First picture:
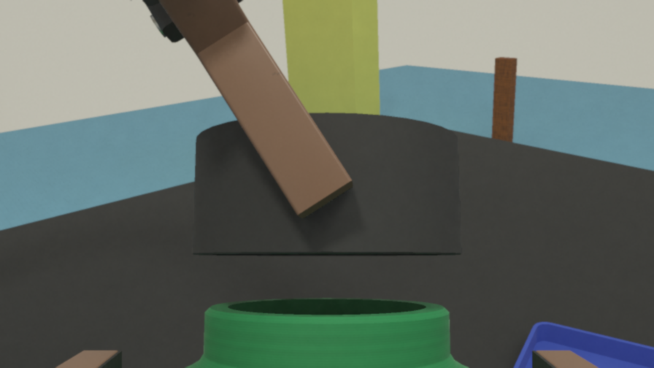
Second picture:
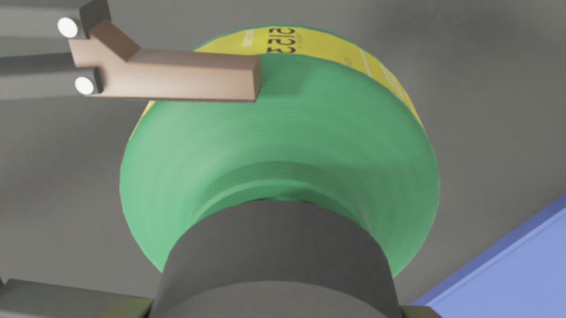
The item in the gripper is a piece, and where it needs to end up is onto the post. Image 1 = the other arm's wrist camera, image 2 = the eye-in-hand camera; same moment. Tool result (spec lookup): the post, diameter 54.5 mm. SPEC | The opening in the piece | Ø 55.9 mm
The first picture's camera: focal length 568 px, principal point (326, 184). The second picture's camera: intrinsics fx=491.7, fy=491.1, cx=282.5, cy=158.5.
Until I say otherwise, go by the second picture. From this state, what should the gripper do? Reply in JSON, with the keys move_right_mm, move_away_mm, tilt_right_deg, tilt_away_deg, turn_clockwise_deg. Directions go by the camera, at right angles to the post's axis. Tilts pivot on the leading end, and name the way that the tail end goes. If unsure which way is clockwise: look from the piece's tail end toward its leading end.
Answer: {"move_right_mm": 0.0, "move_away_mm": 0.0, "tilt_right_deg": 0, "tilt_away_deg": 0, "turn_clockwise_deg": 0}
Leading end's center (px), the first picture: (327, 254)
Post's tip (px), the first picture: (327, 305)
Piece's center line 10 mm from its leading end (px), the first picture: (327, 211)
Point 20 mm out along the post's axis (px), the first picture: (327, 217)
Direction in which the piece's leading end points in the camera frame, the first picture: [0.00, 0.99, -0.13]
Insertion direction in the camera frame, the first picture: [0.00, 0.99, -0.13]
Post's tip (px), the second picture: (278, 259)
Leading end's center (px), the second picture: (277, 289)
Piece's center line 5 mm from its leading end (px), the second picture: (276, 304)
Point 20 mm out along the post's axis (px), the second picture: (276, 315)
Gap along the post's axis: 1.15 cm
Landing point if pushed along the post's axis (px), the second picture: (278, 259)
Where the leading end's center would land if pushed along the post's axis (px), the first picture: (327, 305)
